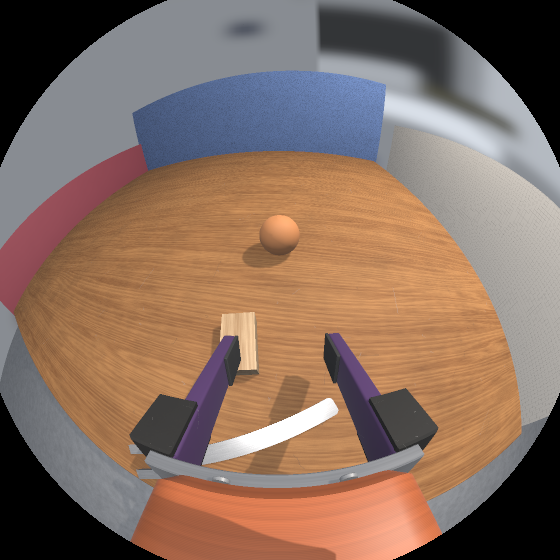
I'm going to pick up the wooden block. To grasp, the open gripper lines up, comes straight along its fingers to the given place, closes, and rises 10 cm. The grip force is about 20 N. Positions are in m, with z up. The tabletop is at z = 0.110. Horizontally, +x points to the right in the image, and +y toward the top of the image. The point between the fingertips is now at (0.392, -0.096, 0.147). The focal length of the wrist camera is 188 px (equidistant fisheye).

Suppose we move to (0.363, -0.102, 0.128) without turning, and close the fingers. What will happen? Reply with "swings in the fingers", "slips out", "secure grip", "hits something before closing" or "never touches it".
secure grip

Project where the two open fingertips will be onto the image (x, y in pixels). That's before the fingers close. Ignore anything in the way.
(211, 359) and (286, 361)

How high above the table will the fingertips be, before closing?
0.018 m
